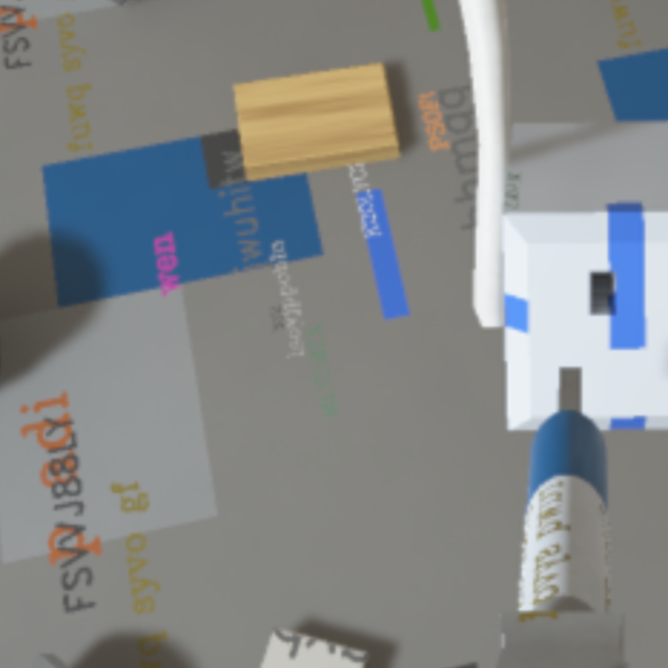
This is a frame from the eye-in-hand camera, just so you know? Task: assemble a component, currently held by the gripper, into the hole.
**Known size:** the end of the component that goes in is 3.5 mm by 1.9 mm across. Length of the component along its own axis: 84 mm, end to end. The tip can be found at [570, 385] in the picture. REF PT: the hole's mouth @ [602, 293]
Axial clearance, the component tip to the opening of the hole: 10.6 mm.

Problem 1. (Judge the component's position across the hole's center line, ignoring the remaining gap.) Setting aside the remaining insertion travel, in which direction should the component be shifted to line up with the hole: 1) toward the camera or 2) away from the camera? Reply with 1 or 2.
1
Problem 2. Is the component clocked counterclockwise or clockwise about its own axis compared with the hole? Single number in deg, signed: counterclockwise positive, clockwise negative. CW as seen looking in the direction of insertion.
-1
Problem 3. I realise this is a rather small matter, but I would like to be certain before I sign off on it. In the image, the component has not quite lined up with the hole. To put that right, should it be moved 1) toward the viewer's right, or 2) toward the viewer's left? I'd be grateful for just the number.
1
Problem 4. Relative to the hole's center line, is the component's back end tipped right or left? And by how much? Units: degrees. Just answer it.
Left, 1 degree
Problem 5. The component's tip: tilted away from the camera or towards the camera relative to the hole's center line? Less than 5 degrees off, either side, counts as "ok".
ok
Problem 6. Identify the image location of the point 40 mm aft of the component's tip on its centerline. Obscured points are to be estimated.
[563, 645]
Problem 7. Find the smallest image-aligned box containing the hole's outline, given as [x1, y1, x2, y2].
[589, 271, 616, 315]
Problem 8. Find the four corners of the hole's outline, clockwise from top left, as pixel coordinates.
[589, 271], [616, 271], [616, 314], [589, 315]
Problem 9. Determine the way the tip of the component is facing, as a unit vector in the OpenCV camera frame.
[0.04, -0.25, 0.97]
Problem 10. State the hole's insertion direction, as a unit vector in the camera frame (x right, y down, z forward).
[0.02, -0.24, 0.97]
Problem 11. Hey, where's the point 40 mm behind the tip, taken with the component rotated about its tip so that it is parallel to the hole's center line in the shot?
[576, 637]
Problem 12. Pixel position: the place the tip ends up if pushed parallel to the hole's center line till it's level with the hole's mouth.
[570, 340]
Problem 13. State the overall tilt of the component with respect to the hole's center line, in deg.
1 degree
